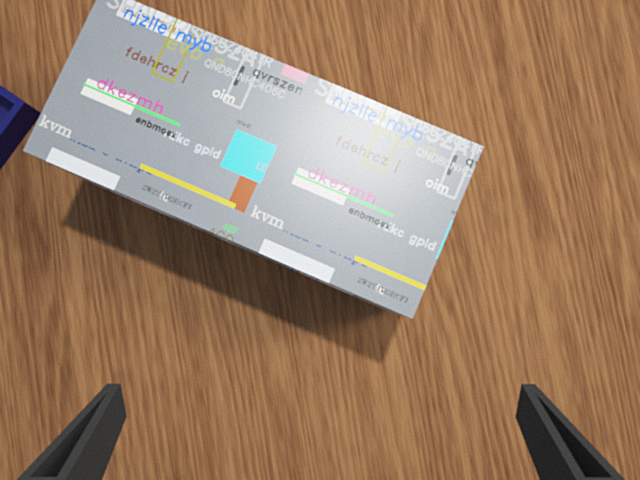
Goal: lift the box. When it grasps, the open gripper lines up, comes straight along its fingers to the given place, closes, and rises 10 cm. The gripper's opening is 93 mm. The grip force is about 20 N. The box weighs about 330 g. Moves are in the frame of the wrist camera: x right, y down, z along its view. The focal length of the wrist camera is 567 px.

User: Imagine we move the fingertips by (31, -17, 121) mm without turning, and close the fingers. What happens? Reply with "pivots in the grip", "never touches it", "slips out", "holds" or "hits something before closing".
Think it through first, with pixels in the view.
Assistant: Open fingertips: (286, 285) and (493, 285)
Their height above the table: 78 mm
Way in: clear.
The fingers overlap it by 7 mm from their tips.
They meet a corner or a slope.
That's too steep for friction to hold.
Answer: slips out
